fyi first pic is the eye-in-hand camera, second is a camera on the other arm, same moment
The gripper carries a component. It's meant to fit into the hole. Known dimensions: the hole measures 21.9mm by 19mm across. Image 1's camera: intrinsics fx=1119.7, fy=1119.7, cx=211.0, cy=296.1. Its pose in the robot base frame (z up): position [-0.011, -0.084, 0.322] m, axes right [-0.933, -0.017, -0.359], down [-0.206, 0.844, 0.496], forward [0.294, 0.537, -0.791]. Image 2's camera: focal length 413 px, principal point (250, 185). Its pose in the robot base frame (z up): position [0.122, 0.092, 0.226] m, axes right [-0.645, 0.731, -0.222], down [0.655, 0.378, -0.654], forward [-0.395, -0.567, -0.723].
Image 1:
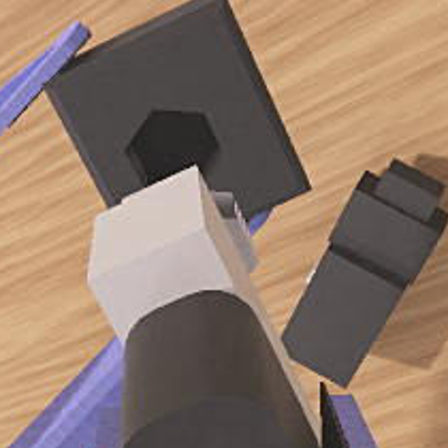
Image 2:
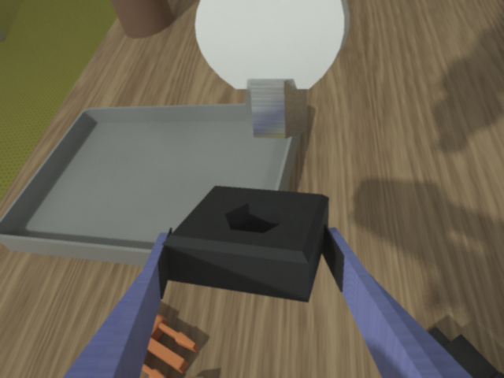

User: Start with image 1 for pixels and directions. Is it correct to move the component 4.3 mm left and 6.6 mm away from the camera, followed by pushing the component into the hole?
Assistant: No. That move goes the wrong way. Move the component 4.3 mm left and 6.6 mm towards the camera. Then slide it straight in.
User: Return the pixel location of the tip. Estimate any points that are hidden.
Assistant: (202, 229)
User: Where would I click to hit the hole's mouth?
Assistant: (175, 154)
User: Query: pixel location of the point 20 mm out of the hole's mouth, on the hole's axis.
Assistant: (176, 182)
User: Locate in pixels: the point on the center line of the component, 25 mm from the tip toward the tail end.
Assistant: (208, 278)
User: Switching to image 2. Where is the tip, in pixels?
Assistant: (276, 130)
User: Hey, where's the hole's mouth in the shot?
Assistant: (255, 216)
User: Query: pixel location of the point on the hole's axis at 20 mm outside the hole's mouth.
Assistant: (252, 161)
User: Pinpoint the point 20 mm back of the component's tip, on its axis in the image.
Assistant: (273, 62)
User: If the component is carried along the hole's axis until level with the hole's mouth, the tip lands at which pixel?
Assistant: (279, 216)
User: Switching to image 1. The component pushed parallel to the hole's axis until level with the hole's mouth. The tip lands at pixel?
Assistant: (197, 181)
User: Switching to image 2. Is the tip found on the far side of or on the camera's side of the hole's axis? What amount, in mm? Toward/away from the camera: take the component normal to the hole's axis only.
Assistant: 0.6 mm to the camera's side
